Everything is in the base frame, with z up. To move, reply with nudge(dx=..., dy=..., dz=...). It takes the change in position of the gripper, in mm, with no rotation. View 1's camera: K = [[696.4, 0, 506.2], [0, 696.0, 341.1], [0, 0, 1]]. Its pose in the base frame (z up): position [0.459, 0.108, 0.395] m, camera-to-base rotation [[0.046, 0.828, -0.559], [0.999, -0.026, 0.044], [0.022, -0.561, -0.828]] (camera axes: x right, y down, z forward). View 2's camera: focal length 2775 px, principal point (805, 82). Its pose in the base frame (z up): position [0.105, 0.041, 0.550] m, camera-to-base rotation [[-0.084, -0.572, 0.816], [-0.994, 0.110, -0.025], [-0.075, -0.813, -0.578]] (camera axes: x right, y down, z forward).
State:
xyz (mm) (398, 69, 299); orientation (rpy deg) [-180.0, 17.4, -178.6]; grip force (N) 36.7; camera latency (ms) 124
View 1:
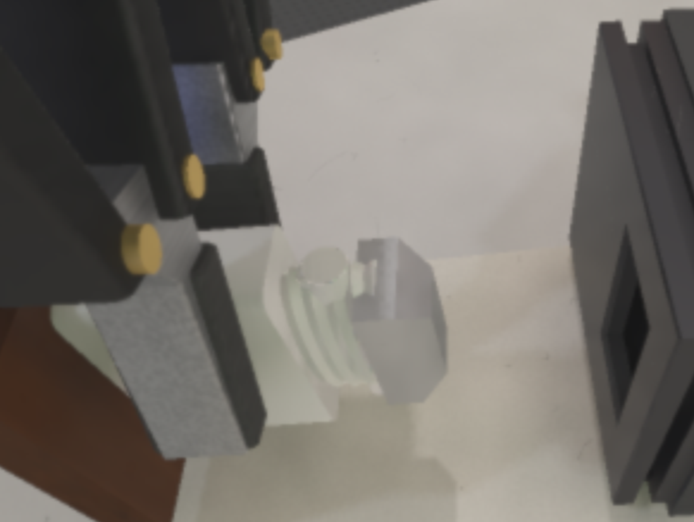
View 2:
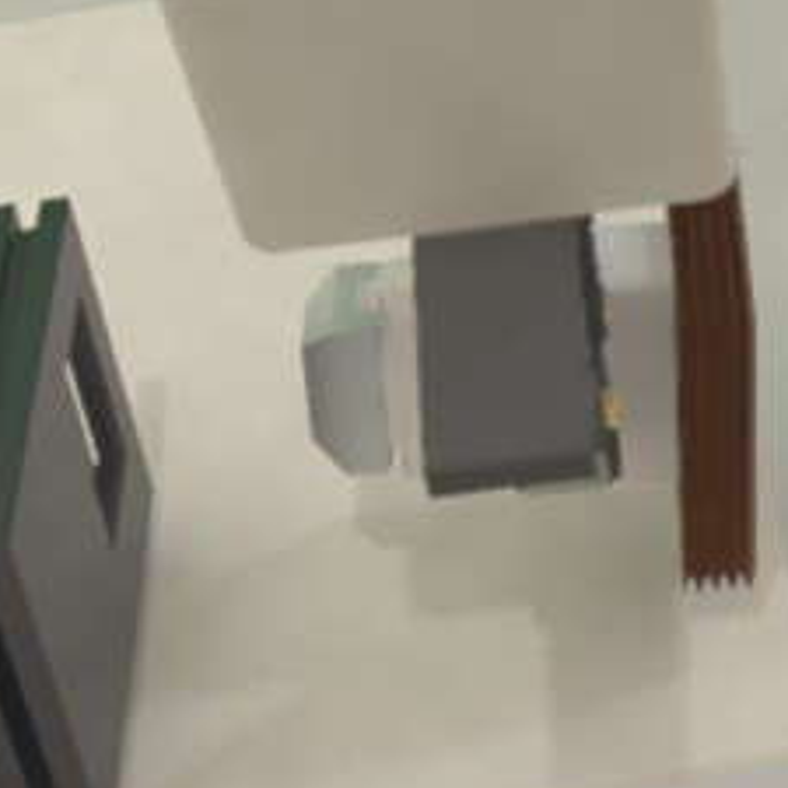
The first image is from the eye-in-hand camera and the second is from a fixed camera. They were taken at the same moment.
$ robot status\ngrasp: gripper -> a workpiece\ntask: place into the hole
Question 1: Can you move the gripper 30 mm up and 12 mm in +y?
nudge(dx=0, dy=12, dz=30)
